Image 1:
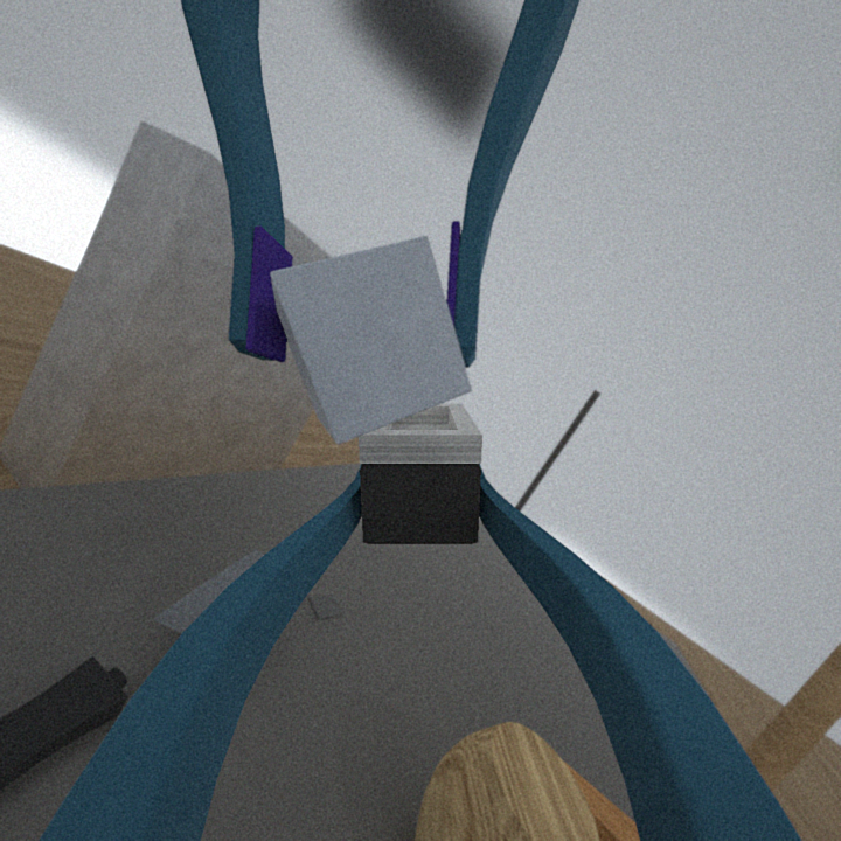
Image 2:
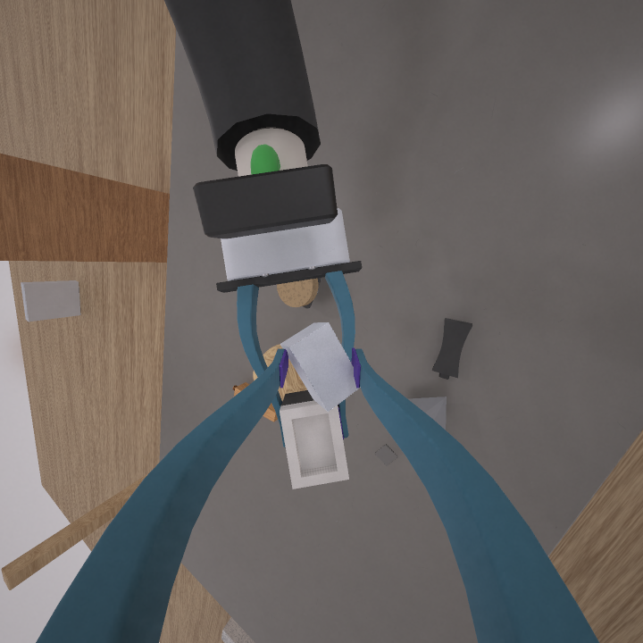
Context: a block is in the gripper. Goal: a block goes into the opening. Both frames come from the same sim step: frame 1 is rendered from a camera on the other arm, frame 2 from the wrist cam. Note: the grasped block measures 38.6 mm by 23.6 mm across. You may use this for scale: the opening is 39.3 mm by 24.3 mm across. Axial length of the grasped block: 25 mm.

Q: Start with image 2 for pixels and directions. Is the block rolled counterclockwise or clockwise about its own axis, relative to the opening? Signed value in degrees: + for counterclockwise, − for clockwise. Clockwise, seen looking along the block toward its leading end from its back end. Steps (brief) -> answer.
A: Across its leading end, its midline runs from (296, 372) to (329, 350)
Matched to the opening, that would run from (294, 365) to (331, 356)
So it's rolled about 21° counterclockwise
=> 21
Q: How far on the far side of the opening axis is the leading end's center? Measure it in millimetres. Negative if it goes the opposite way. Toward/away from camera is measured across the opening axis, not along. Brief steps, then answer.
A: Image 2: leading end at (313, 360), opening at (314, 445)
Image 1: leading end at (379, 408), opening at (420, 416)
Let g be the gap along the axis, d the offset away from image 2's camera, and s the offset to the right in image 2
s ≈ -0.4 mm
In image 2 it looks -45.5 mm out along the axis: 0.45 g + 0.89 d = -45.5
In image 1 it looks 1.8 mm out along the axis: 0.98 g + 0.21 d + 0.03 s = 1.8
Solving: g = 14.4 mm, d = -58.4 mm
=> -58.4
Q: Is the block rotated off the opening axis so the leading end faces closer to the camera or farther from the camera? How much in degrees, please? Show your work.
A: Leading end at (313, 360)
20 mm back along its center line: (325, 365)
If it were straight, that would be at (313, 367)
The difference has a component of 1.8 px closer to the camera
At about 1.91 px/mm, that's 1.8 / 1.91 = 0.9 mm
Its back end leans asin(0.9 / 20) = 3° that way, so its leading end points farther from the camera
=> farther, 3°
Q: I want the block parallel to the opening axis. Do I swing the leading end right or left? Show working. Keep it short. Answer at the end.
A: Leading end at (313, 360)
20 mm back along its center line: (325, 365)
If it were straight, that would be at (313, 367)
The difference has a component of 11.5 px right
At about 1.92 px/mm, that's 11.5 / 1.92 = 6.0 mm
Its back end leans asin(6.0 / 20) = 17° that way, so its leading end points left
=> right
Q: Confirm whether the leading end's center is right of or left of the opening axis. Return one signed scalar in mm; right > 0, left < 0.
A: -0.4
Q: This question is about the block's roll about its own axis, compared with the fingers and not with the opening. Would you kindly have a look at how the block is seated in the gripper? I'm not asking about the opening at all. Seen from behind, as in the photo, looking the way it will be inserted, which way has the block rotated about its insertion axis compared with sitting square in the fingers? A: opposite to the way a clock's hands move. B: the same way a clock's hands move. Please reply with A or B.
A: A
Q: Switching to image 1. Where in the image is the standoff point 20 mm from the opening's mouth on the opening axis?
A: (420, 363)
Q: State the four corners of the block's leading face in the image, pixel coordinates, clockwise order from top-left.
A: (317, 418), (402, 387), (472, 391), (337, 445)
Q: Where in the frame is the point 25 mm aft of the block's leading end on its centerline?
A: (337, 287)
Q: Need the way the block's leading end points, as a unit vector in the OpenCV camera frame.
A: [0.30, 0.93, 0.22]
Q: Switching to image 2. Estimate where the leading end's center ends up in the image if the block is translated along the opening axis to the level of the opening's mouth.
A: (313, 356)
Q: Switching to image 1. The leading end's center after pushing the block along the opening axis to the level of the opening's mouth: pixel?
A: (381, 474)
